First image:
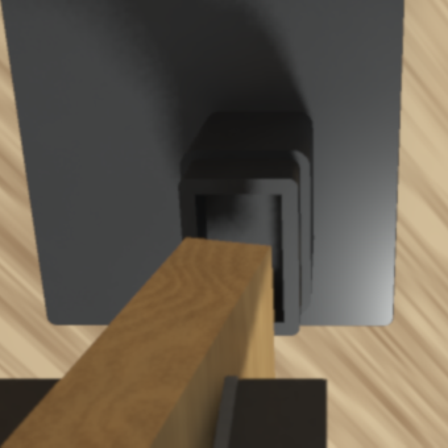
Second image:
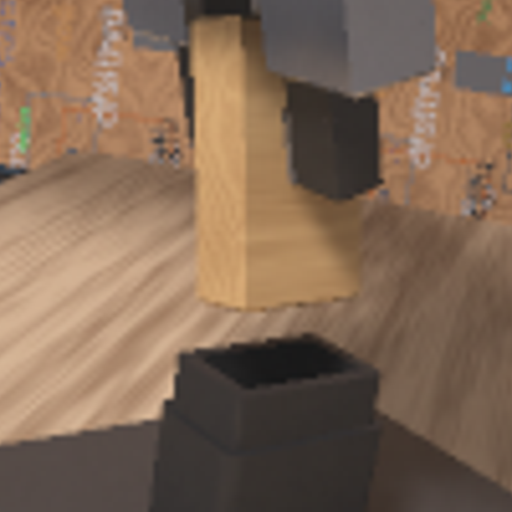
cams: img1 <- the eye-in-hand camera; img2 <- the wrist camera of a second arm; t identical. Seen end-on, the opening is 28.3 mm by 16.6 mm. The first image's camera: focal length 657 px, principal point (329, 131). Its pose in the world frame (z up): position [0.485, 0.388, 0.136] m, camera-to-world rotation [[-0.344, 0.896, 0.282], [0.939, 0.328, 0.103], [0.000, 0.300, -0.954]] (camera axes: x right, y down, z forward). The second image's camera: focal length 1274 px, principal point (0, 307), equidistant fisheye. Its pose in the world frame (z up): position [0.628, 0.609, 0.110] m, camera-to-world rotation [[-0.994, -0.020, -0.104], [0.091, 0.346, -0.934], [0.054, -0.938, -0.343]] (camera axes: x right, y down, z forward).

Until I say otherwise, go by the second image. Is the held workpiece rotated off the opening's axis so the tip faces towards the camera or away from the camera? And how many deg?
8° towards

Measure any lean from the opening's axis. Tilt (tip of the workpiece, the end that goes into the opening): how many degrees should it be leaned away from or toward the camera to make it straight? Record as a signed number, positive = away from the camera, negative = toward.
8°

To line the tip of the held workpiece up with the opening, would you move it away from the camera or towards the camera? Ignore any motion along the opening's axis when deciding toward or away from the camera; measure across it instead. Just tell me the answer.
Away

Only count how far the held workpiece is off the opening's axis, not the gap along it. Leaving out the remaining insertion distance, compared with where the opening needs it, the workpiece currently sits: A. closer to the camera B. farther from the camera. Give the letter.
A

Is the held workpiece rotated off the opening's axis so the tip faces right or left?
Right

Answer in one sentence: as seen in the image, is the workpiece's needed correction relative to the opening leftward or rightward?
Its needed correction is rightward.

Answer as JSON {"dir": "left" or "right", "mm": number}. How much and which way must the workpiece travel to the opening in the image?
{"dir": "right", "mm": 1.7}
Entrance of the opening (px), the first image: (241, 260)
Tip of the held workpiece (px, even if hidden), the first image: (233, 307)
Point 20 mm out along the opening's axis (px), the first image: (225, 318)
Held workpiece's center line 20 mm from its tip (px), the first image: (188, 380)
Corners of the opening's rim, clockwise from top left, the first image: (194, 194), (281, 194), (284, 322), (202, 322)
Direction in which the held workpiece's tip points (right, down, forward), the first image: [0.20, -0.30, 0.93]
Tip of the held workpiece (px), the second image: (280, 300)
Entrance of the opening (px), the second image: (280, 362)
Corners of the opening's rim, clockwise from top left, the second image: (196, 356), (311, 339), (363, 369), (246, 389)
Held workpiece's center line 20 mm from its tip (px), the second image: (279, 194)
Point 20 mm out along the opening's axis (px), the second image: (294, 263)
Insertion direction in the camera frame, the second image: [-0.05, 0.94, 0.34]
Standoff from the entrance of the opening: 0.0130 m
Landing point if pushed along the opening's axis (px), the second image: (271, 364)
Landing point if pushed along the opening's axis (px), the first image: (242, 271)

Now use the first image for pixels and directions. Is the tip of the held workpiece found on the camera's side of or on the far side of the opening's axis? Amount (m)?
0.0022 m to the far side

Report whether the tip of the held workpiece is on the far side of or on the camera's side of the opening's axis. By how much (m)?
0.0022 m to the far side
